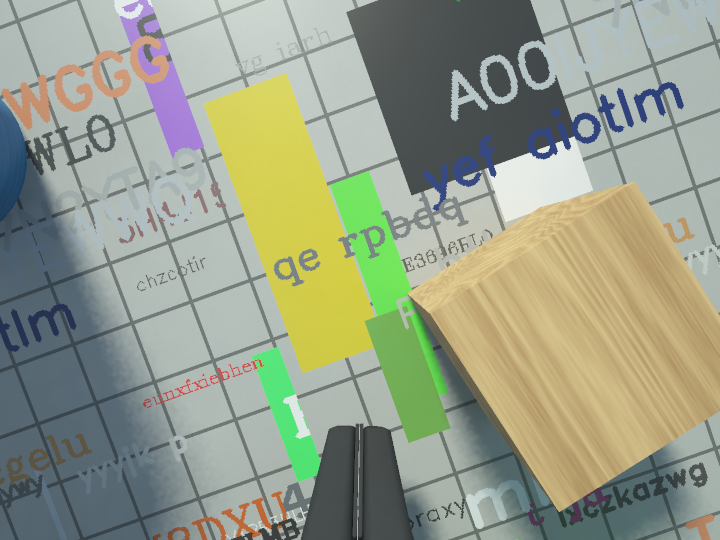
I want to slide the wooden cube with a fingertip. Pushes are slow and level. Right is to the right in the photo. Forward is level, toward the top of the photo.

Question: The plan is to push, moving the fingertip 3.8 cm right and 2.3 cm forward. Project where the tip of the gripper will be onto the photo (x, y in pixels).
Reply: (522, 340)

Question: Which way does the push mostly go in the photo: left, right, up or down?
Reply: right

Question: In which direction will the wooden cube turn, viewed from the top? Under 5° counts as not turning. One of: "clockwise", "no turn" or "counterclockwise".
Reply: no turn

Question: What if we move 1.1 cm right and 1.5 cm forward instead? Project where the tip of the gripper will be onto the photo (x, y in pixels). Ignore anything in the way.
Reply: (404, 374)

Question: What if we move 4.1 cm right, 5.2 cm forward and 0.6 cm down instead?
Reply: (527, 216)

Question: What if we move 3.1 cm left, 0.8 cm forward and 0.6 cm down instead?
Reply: (237, 394)

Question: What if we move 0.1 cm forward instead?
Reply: (359, 431)

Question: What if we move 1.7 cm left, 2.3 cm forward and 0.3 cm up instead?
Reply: (284, 342)

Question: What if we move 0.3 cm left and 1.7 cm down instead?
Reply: (348, 410)

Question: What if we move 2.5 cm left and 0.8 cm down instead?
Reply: (261, 423)
